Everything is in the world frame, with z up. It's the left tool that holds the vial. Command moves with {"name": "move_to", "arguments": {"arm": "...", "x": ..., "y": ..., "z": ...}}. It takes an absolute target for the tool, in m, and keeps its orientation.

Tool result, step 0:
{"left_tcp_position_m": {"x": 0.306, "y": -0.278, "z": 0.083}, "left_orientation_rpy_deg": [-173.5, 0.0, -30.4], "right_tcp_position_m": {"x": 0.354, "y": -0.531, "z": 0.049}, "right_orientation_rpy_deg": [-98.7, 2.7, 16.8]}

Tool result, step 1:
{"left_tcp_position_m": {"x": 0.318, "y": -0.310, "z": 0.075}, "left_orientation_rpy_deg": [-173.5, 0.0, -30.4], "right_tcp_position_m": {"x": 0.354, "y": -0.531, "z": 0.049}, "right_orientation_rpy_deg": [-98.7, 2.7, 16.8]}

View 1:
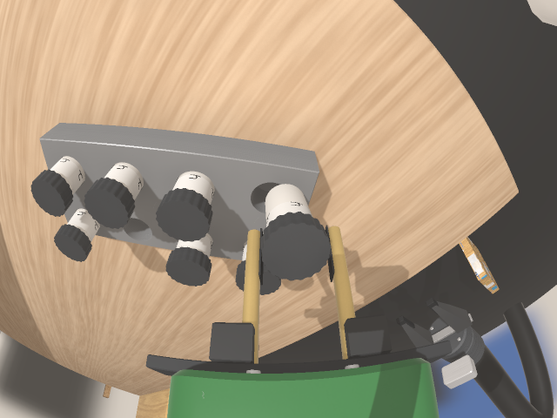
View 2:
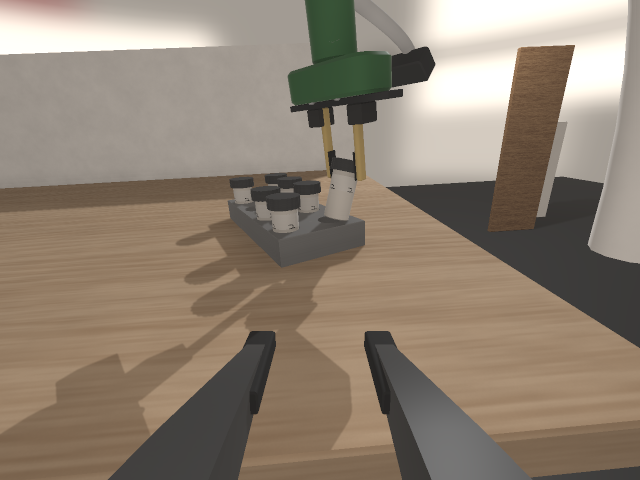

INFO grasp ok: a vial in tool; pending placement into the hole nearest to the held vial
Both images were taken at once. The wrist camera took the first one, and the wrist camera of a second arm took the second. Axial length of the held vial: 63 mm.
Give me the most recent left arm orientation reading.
[-173.5, 0.0, -30.4]
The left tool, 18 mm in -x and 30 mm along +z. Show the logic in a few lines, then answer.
Now at {"x": 0.318, "y": -0.310, "z": 0.075}
Move by {"x": -0.018, "y": 0.000, "z": 0.030}
x: 0.318 - 0.018 = 0.300
y: -0.310 + 0.000 = -0.310
z: 0.075 + 0.030 = 0.105
Answer: {"name": "move_to", "arguments": {"arm": "left", "x": 0.300, "y": -0.310, "z": 0.105}}
